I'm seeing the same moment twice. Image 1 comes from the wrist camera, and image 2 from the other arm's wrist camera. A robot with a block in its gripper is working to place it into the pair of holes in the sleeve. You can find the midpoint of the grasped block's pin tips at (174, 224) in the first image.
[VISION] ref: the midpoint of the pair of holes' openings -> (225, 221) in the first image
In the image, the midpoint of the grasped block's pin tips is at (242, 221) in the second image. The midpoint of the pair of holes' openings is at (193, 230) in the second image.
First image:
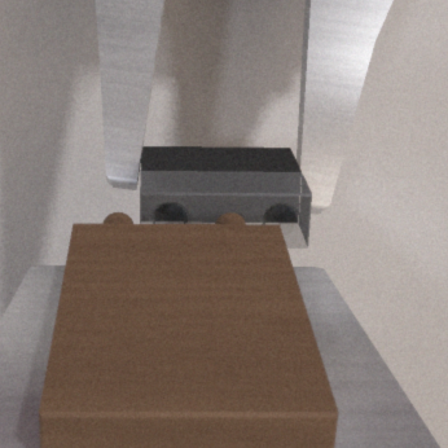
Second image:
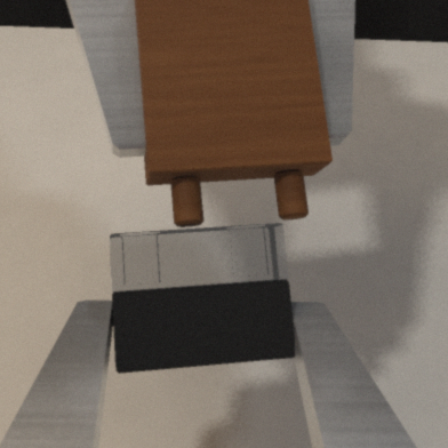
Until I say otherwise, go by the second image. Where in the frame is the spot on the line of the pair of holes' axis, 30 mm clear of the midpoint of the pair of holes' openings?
(182, 80)

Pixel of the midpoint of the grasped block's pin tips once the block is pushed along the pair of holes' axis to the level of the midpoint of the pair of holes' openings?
(242, 227)

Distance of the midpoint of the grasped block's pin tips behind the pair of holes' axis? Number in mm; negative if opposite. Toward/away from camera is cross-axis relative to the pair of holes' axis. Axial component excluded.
1.8

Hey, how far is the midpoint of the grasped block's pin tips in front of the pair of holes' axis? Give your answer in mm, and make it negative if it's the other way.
-1.8

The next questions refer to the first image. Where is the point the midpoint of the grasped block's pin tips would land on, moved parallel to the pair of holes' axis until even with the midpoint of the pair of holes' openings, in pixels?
(174, 221)

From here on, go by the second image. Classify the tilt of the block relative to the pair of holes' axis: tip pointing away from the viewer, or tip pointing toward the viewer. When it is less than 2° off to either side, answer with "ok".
Toward

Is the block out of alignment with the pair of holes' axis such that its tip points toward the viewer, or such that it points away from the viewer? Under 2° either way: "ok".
Toward

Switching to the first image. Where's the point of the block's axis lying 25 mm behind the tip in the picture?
(179, 309)

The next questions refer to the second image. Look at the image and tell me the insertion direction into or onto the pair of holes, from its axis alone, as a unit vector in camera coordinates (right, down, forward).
[0.07, 0.97, -0.22]

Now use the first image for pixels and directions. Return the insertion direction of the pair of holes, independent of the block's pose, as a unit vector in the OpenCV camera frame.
[-0.02, -0.26, 0.97]

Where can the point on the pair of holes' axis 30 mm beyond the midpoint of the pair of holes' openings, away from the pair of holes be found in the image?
(244, 315)
